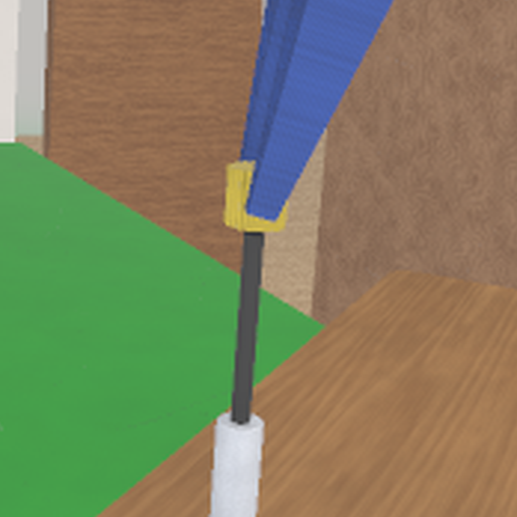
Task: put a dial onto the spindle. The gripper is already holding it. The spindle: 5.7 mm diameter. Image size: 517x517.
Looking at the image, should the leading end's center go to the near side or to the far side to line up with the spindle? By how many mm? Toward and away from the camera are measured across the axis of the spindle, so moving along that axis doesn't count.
Hard to tell from this view: probably between 7.0 mm to the near side and 7.0 mm to the far side. I'd look again from closer, or from another side.
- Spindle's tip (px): [254, 233]
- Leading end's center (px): [254, 224]
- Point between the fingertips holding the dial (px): [253, 206]
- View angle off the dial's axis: 76°
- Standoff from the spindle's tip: 2.4 mm
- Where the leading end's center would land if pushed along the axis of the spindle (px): [254, 233]
